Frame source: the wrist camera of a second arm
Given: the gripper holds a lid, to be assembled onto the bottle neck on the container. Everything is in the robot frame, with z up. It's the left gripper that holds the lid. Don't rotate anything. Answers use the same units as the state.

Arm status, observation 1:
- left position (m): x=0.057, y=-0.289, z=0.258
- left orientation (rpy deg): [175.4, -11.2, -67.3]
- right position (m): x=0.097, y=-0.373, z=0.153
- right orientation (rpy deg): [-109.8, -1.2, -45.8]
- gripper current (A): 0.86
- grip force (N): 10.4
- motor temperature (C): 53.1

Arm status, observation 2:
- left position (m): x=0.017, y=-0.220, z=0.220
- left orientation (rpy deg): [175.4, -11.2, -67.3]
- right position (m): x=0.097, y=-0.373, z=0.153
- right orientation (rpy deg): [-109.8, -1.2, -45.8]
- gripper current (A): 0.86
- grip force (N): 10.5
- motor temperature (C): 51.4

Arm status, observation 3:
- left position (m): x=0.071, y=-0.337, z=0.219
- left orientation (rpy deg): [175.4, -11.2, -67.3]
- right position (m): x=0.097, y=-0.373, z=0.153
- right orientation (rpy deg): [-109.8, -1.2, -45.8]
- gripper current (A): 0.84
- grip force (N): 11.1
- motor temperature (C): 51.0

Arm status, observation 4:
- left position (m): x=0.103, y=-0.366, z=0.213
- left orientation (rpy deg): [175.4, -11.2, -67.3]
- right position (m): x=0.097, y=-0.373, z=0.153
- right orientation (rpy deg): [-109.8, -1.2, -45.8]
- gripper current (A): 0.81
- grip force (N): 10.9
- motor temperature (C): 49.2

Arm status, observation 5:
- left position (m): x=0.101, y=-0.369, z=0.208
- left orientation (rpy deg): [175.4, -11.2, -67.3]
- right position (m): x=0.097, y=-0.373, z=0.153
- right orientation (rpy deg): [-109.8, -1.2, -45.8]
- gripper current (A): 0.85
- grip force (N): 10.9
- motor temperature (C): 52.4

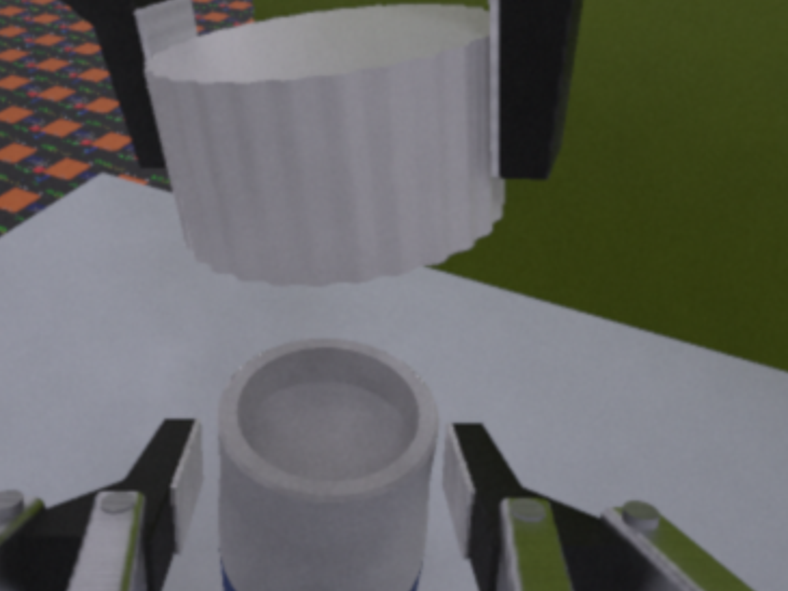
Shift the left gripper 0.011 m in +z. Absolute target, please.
x=0.101, y=-0.369, z=0.219
